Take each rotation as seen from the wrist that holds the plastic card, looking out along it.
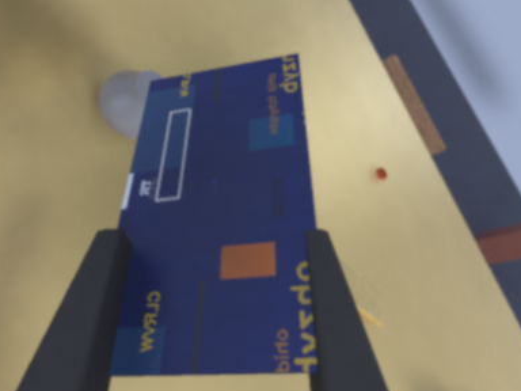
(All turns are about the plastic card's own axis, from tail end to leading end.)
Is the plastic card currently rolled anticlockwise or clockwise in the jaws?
Anticlockwise

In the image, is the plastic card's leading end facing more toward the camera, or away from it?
Away
